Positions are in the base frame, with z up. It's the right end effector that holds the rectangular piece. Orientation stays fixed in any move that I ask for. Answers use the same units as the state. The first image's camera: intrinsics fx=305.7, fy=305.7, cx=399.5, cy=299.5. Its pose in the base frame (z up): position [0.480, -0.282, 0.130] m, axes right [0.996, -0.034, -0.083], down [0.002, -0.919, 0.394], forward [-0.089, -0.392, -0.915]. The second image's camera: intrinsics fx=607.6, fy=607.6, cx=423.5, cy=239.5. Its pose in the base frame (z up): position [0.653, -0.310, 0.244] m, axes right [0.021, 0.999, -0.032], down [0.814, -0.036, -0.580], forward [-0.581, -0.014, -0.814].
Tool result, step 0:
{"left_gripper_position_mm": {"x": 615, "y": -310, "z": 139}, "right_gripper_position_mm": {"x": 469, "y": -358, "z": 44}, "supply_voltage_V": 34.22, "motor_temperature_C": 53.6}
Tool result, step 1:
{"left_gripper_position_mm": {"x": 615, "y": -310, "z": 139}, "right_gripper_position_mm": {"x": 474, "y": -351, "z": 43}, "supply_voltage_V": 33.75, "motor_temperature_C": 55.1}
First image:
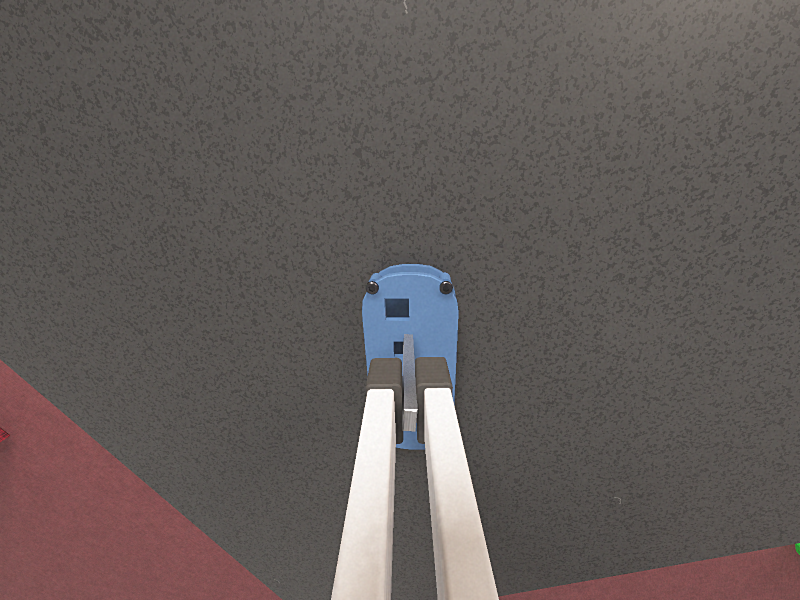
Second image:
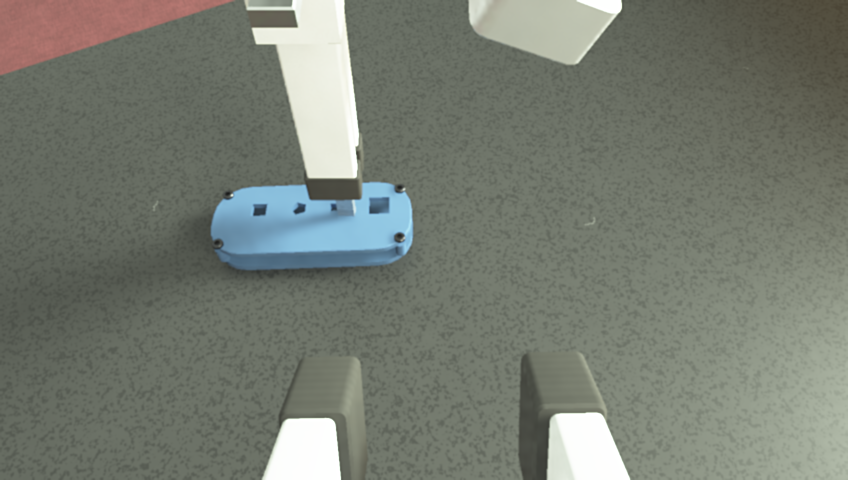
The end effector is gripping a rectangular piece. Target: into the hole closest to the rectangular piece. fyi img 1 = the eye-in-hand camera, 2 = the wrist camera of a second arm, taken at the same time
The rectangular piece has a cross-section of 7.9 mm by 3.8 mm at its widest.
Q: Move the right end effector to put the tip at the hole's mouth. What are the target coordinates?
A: {"x": 470, "y": -355, "z": 43}
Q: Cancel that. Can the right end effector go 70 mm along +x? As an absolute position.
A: {"x": 544, "y": -351, "z": 43}
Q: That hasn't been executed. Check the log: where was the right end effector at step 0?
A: {"x": 469, "y": -358, "z": 44}
